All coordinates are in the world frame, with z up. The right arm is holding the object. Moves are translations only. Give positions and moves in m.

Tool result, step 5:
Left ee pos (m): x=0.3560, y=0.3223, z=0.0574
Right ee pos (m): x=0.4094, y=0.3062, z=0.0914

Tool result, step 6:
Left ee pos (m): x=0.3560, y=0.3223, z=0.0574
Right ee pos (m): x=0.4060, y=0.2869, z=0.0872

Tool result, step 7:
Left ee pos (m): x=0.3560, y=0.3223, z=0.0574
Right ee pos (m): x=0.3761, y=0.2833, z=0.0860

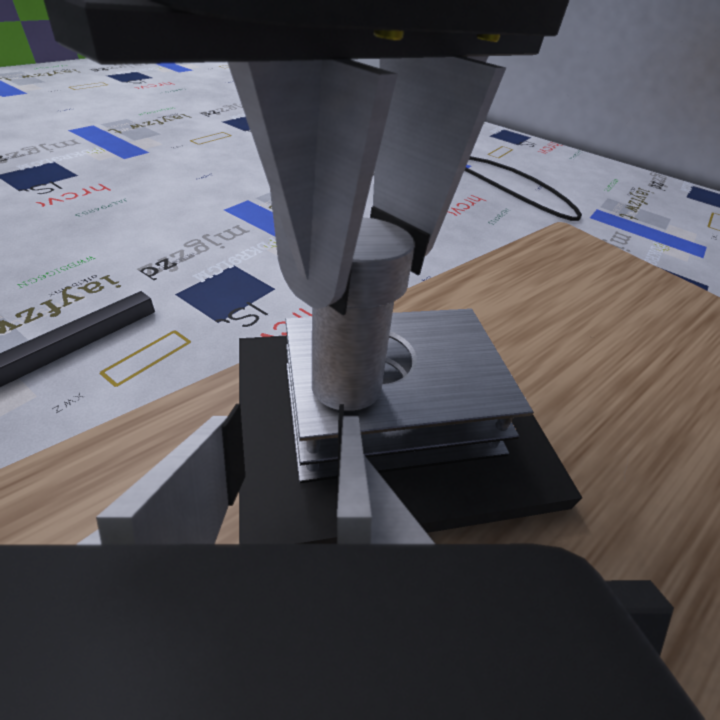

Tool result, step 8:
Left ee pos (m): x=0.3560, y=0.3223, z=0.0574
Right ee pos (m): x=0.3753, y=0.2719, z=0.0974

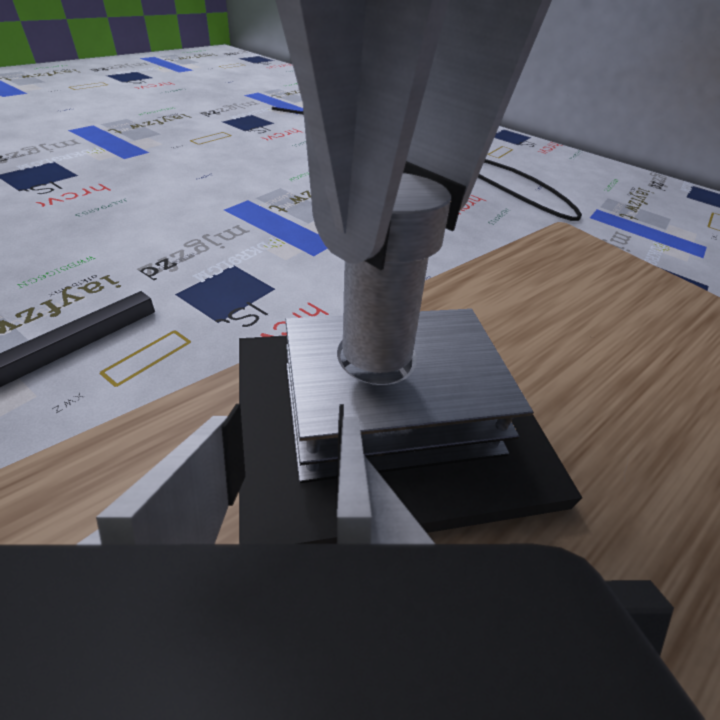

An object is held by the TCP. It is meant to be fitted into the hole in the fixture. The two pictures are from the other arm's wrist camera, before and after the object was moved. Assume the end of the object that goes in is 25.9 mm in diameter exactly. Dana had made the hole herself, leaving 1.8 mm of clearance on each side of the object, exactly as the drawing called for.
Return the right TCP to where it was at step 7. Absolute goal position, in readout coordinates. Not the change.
x=0.3761, y=0.2833, z=0.0860
